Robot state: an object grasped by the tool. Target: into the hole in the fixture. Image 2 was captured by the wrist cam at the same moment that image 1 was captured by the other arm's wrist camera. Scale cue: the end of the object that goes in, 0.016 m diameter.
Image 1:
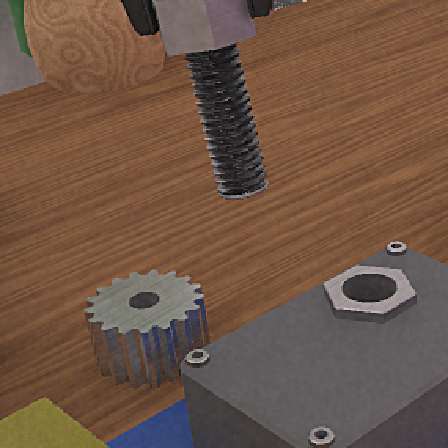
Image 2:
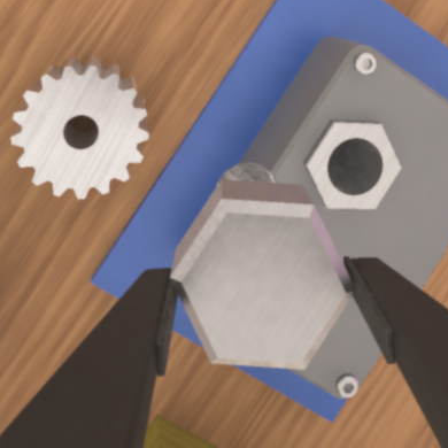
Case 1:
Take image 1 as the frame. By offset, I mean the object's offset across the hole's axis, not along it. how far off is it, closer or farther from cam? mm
farther, 13 mm
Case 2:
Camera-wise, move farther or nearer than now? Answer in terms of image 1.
Nearer
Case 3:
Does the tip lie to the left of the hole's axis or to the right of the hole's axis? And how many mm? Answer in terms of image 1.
Left, 36 mm
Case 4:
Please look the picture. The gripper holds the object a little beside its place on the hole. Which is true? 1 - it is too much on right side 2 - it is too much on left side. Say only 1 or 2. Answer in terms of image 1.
2
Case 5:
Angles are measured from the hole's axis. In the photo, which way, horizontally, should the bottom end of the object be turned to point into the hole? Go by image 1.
Left
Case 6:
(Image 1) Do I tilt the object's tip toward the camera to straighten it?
No.
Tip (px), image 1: [243, 190]
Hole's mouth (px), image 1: [369, 287]
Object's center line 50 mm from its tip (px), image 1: [203, 18]
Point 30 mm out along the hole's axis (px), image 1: [367, 199]
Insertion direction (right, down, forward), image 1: [0.04, 0.79, 0.61]
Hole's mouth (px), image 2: [355, 166]
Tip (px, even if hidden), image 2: [247, 194]
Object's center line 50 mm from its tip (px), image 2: [259, 266]
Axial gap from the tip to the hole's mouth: 29 mm
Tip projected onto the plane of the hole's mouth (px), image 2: [227, 161]
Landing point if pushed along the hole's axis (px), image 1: [253, 274]
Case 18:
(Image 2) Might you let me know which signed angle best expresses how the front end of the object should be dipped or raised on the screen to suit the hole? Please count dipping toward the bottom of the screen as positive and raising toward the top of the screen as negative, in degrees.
-5°
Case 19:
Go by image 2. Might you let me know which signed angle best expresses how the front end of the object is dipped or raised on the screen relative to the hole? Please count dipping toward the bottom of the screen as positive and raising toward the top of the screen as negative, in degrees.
+5°
